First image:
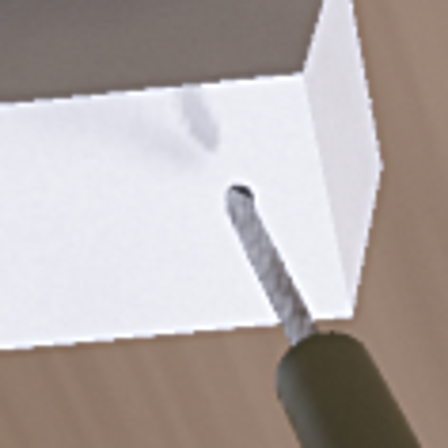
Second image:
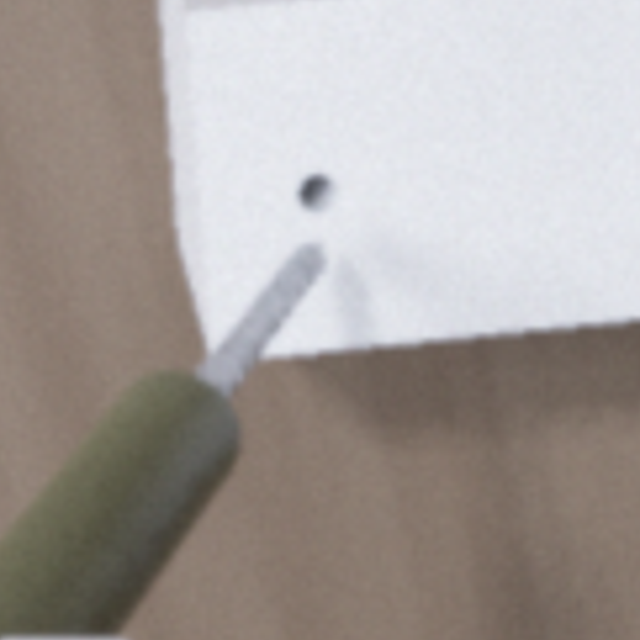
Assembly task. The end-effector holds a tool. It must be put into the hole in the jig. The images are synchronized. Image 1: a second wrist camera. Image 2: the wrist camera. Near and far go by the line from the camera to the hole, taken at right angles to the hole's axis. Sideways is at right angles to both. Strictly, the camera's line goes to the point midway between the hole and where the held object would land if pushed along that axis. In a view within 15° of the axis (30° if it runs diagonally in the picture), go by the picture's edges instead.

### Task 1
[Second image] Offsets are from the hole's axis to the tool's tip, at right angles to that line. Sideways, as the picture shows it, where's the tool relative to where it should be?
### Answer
Too far left
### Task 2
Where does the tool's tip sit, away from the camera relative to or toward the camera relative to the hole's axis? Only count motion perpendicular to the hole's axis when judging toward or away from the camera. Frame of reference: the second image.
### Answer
Away
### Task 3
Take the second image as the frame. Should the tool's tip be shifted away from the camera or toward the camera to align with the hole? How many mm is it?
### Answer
Toward, 2 mm
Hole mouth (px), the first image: [239, 198]
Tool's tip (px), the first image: [231, 192]
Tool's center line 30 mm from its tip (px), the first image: [316, 360]
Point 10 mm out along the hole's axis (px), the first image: [221, 257]
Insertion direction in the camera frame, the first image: [0.01, -0.59, 0.81]
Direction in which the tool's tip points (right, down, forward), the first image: [-0.33, -0.51, 0.79]
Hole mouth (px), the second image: [317, 193]
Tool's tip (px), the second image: [321, 243]
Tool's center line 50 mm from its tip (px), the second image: [71, 570]
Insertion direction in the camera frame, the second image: [0.01, -0.39, 0.92]
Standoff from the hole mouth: 3 mm
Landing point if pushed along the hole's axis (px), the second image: [314, 228]
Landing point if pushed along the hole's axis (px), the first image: [237, 173]
